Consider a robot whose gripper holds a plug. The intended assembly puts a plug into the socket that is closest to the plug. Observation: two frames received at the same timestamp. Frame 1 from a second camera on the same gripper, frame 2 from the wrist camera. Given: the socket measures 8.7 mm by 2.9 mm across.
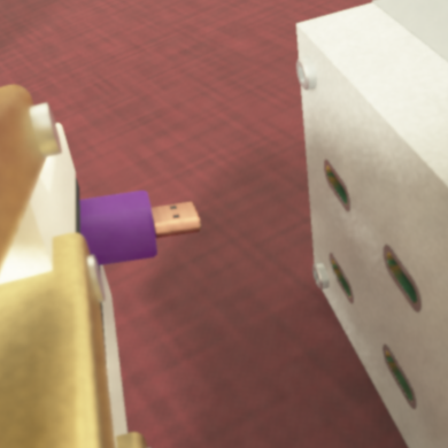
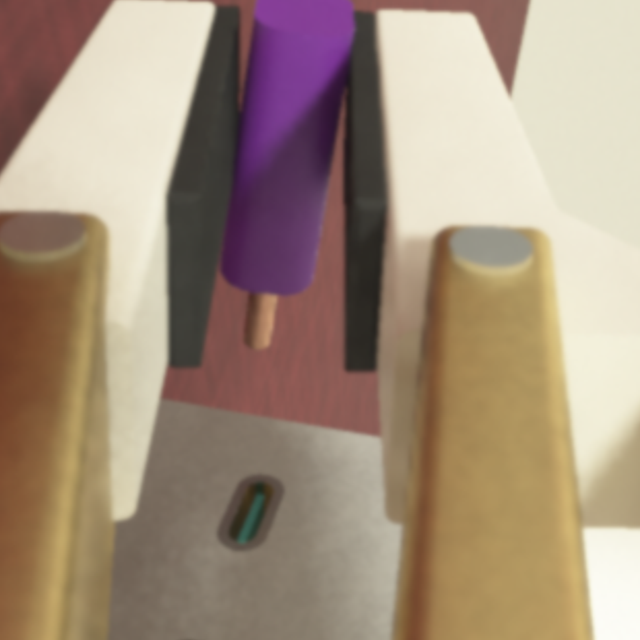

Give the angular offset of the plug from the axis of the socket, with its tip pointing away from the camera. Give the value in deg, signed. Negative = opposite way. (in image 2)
-1.0
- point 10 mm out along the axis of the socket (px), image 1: x=272, y=201
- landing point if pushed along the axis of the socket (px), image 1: x=333, y=180

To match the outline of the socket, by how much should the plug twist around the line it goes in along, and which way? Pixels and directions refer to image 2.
Clockwise, 13.4°.
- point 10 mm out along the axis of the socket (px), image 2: x=252, y=431
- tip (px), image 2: x=257, y=325
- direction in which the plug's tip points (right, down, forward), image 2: [-0.17, 0.91, 0.38]
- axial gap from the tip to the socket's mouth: 21.5 mm
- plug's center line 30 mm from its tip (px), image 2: x=302, y=28
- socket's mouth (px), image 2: x=251, y=511

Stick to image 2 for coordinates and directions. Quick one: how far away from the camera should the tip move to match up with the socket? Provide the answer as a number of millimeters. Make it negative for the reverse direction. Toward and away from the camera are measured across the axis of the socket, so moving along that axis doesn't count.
-1.3

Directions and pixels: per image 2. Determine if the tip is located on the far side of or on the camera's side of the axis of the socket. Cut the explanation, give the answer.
far side
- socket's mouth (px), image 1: x=336, y=184
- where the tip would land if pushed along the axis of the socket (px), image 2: x=255, y=502
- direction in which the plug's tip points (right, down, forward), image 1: [0.99, -0.15, -0.03]
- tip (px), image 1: x=197, y=216

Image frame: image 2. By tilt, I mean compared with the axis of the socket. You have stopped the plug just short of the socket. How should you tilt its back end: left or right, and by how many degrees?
Left, 6.5°

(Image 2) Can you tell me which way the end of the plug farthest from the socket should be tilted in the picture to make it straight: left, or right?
Left
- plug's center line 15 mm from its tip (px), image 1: x=101, y=230

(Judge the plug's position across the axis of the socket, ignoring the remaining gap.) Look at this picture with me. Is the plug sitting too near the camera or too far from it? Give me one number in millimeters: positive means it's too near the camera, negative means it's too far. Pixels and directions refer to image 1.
-1.1 mm
